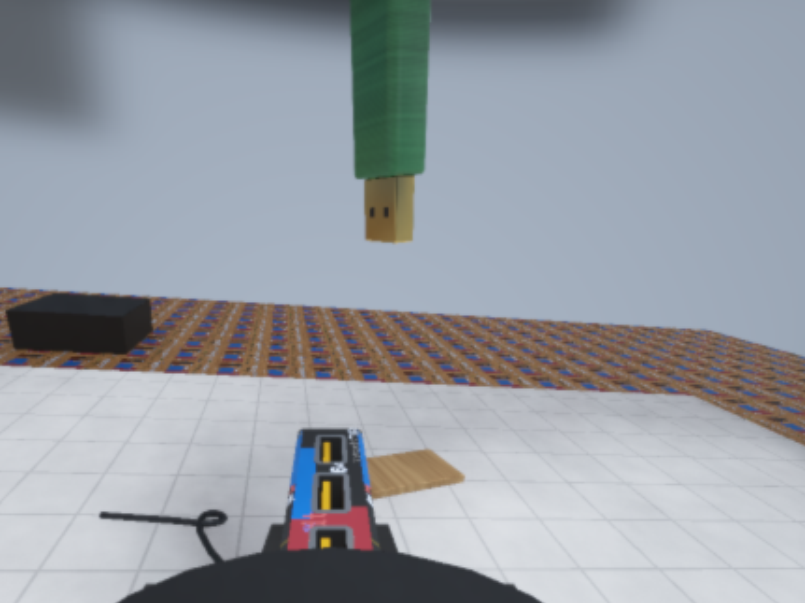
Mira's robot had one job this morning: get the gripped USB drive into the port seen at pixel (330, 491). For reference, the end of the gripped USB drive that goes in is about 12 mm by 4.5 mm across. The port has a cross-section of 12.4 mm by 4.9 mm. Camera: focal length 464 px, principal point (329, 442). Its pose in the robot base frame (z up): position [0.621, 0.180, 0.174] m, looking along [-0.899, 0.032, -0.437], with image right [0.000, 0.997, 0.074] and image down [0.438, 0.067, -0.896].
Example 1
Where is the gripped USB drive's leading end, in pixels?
(388, 241)
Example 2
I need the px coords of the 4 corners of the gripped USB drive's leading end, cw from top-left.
(364, 241), (381, 239), (413, 241), (395, 243)
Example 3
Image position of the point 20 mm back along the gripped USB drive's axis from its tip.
(388, 129)
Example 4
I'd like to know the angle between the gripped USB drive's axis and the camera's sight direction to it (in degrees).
85 deg
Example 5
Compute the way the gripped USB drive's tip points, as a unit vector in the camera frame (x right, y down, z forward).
[0.06, 0.88, 0.46]
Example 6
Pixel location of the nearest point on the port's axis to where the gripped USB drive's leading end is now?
(331, 250)
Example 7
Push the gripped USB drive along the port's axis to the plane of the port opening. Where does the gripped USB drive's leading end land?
(379, 419)
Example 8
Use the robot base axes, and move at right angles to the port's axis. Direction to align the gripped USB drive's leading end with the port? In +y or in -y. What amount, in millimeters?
-y, 12.2 mm
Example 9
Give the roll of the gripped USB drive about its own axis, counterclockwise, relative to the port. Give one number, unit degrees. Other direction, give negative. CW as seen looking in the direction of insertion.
27
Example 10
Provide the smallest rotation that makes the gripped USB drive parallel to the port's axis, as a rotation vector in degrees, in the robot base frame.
[-3, -2, 0]
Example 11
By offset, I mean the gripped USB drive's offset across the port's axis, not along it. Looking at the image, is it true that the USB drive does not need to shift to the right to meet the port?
Yes
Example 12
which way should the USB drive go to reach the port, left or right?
left
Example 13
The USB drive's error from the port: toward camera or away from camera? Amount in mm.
Away from camera, 35.2 mm.
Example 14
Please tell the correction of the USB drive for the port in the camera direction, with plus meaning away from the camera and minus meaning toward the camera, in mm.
-35.2 mm
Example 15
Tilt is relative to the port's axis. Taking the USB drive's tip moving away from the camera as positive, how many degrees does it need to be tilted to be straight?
-2°
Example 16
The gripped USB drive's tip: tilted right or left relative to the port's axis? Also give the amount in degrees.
right, 3 deg
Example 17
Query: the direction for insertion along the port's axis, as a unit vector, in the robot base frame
[0.01, 0.07, -1.00]
